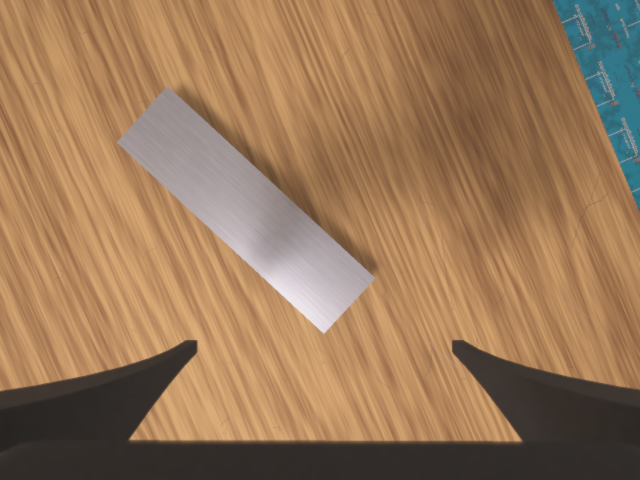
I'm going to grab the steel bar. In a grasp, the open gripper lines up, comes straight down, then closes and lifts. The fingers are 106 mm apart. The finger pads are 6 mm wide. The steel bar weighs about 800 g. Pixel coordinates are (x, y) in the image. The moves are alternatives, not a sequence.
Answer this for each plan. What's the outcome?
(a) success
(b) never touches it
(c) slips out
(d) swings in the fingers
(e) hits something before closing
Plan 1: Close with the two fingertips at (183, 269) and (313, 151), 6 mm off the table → a
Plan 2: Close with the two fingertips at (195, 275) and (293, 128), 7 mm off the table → a
